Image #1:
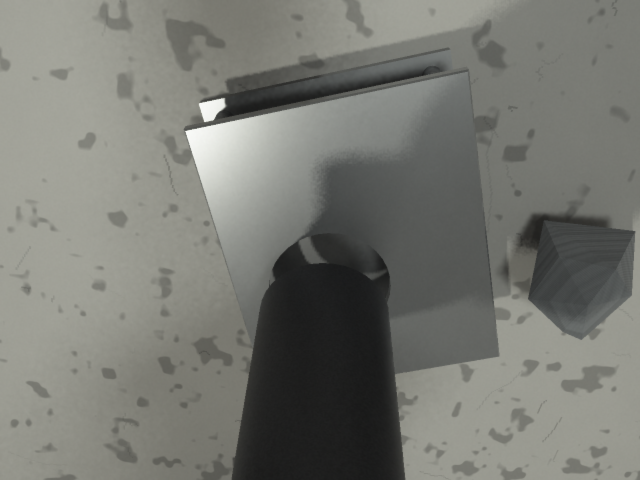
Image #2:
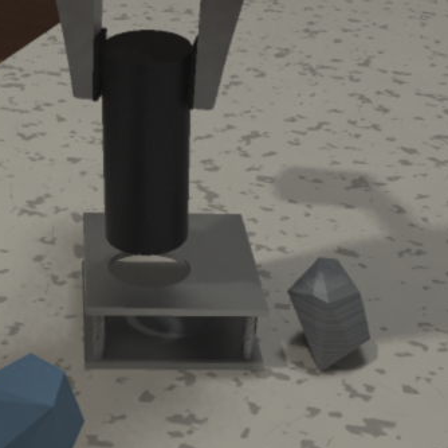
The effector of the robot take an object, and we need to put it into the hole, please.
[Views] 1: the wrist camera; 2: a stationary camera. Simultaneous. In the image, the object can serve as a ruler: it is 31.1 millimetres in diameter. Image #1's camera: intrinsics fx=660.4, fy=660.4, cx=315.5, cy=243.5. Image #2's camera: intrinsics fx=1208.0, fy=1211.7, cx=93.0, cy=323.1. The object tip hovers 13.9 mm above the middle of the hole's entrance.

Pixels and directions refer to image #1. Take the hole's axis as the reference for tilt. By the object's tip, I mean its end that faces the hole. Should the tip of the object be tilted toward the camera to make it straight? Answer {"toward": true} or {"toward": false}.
{"toward": false}
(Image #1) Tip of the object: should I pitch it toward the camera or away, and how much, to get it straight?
Away, 5°
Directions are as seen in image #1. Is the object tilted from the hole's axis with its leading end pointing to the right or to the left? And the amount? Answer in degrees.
2° right
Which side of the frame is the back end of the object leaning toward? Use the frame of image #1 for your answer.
Left
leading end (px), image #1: [324, 316]
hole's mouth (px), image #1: [329, 287]
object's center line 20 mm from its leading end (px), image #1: [322, 374]
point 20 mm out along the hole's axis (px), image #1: [331, 332]
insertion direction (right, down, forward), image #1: [0.00, -0.46, 0.89]
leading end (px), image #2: [146, 233]
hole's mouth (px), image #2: [149, 267]
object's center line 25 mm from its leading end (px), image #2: [146, 173]
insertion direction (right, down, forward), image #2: [-0.02, 0.86, 0.51]
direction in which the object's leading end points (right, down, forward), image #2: [0.03, 0.82, 0.58]
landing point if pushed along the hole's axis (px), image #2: [145, 266]
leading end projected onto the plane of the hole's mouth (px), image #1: [323, 286]
